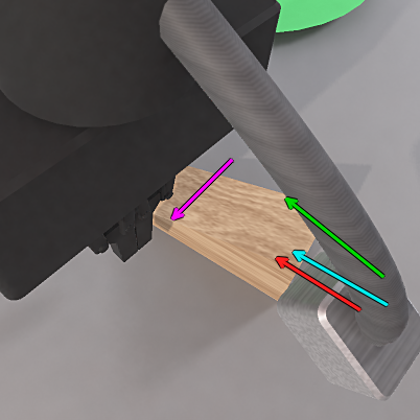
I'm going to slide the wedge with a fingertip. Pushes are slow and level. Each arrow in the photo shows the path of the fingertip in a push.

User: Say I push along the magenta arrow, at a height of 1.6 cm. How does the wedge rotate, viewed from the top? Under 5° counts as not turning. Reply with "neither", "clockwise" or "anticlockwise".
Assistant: anticlockwise
